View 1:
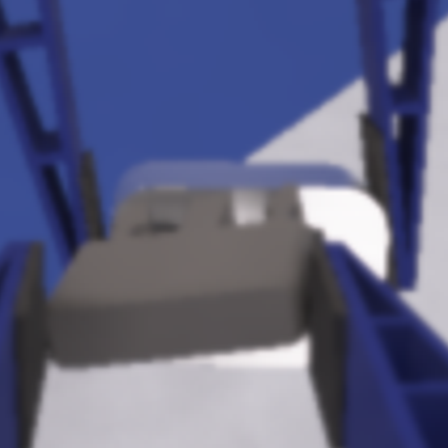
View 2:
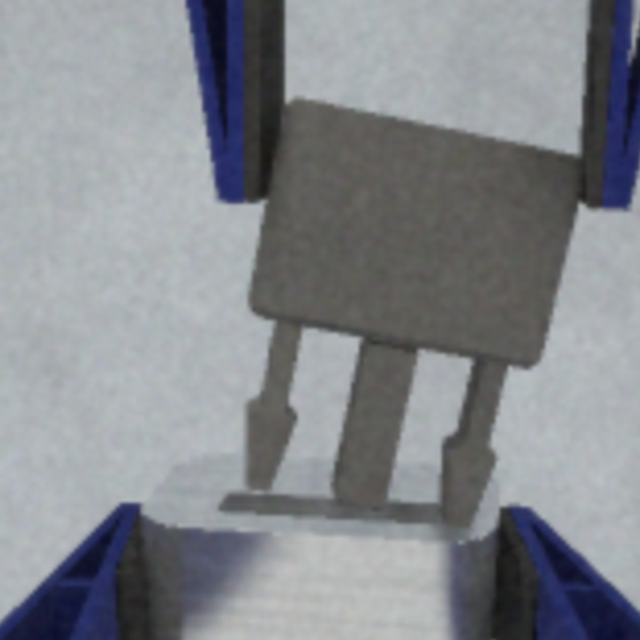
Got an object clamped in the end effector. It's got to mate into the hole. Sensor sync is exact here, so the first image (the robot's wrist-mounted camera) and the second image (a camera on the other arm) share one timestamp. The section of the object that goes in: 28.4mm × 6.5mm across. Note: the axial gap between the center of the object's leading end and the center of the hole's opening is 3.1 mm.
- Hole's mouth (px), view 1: (229, 246)
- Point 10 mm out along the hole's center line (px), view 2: (343, 426)

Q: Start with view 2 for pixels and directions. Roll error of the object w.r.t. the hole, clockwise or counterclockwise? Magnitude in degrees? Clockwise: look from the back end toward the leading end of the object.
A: 11 deg counterclockwise
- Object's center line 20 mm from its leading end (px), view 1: (196, 263)

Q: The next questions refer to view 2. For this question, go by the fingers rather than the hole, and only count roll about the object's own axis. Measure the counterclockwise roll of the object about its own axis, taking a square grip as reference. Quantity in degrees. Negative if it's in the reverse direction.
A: 11

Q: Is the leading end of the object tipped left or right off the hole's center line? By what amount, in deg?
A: 11 deg left

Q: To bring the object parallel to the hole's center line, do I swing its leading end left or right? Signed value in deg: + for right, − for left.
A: 11
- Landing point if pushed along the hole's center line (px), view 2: (355, 526)
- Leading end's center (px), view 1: (216, 214)
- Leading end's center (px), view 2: (356, 501)
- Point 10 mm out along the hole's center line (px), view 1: (233, 264)

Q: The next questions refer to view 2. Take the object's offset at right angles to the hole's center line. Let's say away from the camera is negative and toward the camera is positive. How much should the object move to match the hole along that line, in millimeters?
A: -6.0 mm

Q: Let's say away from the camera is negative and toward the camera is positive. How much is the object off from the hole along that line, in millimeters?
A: +6.0 mm

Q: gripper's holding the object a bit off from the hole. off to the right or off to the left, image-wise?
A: to the right

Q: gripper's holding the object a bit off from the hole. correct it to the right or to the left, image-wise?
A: to the left
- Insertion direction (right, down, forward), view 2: [0.00, 0.95, 0.32]
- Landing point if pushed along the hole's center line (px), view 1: (215, 209)

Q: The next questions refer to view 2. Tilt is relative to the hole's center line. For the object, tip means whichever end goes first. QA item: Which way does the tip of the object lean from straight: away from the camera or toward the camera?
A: The tip leans 5° toward the camera.
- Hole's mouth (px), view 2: (342, 508)
